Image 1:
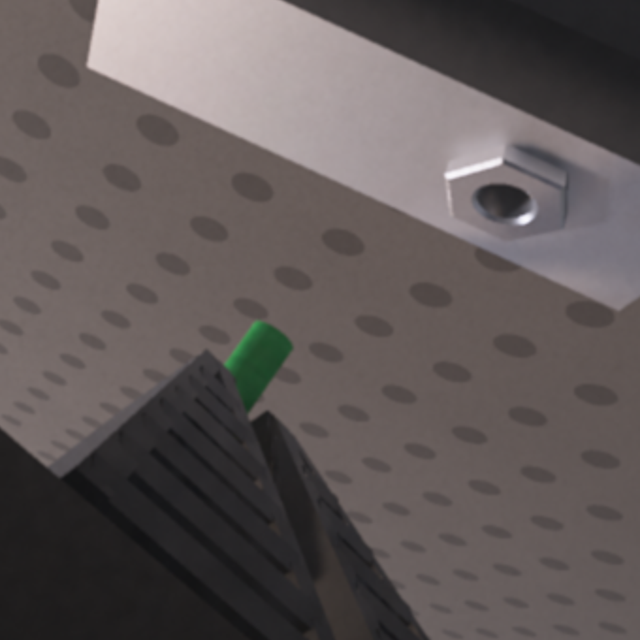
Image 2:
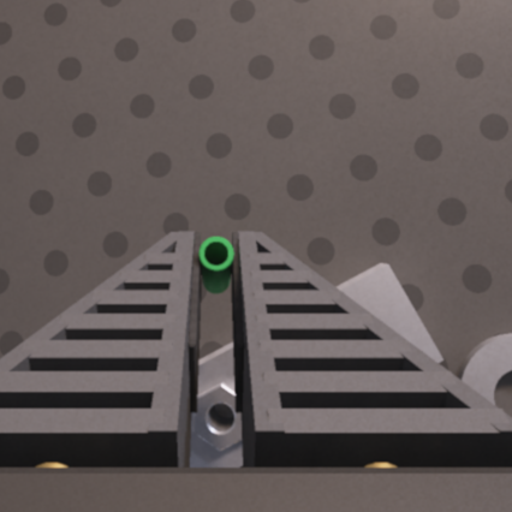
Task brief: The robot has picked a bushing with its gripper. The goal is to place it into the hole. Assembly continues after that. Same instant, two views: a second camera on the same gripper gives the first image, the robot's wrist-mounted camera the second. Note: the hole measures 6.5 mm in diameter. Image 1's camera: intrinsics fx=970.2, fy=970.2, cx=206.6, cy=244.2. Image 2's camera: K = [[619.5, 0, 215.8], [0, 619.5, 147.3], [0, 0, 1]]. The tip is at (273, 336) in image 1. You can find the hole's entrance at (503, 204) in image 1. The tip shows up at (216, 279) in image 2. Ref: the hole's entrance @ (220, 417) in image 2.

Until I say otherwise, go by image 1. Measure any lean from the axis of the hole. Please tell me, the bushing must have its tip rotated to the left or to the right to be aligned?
To the left.
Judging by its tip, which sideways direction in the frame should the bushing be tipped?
Left
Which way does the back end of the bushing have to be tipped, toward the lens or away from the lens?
Toward the lens
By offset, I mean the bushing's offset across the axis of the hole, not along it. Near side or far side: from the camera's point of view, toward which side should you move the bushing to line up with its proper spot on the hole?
Near side
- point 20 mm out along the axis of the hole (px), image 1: (465, 348)
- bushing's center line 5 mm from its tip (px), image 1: (253, 365)
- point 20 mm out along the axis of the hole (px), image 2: (208, 443)
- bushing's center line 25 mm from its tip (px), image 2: (216, 257)
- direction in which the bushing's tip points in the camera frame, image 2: [0.00, 0.36, 0.93]
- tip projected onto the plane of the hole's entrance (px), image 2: (223, 277)
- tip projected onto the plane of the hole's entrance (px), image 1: (304, 256)
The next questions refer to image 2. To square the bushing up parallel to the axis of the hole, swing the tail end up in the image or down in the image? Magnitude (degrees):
down, 12°
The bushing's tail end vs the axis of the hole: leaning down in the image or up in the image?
up
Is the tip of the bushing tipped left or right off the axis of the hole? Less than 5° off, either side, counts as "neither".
left
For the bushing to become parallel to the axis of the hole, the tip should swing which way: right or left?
right
